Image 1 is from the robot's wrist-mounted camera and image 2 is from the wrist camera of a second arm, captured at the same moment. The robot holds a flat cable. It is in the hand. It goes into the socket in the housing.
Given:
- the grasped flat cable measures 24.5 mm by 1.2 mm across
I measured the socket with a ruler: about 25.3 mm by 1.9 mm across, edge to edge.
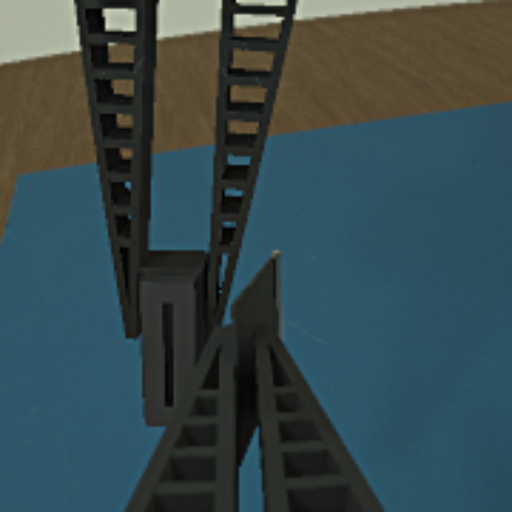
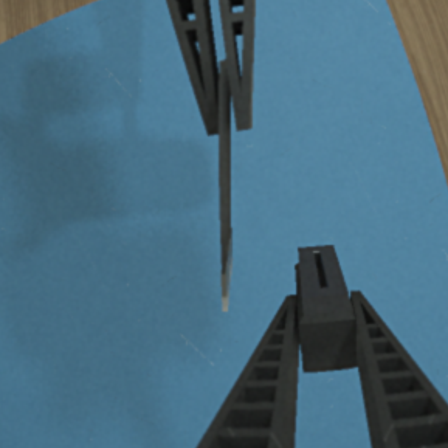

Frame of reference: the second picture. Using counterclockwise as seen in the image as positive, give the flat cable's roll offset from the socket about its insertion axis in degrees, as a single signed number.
3
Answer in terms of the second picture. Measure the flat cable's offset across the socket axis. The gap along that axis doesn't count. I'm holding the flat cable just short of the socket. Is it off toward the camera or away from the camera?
It's off toward the camera.
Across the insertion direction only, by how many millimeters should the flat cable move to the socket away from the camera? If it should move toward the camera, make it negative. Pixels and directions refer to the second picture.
+12.3 mm
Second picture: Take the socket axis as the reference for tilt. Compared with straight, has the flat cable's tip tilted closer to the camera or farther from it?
Farther from the camera.
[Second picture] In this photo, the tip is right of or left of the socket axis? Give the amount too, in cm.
2.51 cm left
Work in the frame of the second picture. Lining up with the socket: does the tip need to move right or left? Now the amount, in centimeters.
2.51 cm right
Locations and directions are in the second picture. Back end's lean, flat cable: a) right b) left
a
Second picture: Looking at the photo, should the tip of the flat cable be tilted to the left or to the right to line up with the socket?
To the right.
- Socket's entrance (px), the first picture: (168, 357)
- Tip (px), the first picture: (279, 307)
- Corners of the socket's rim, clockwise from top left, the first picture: (163, 304), (171, 304), (173, 408), (165, 408)
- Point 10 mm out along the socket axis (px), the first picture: (162, 375)
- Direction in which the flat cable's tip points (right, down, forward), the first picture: [0.20, -0.06, 0.98]
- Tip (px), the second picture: (228, 283)
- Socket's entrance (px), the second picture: (319, 267)
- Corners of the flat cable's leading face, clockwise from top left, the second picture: (228, 260), (232, 260), (227, 311), (222, 311)
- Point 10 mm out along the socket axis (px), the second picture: (317, 234)
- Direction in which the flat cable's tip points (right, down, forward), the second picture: [-0.05, 0.93, 0.38]
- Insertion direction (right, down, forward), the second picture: [0.07, 0.96, 0.28]
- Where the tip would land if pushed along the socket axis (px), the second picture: (230, 296)
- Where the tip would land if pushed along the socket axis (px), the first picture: (279, 301)
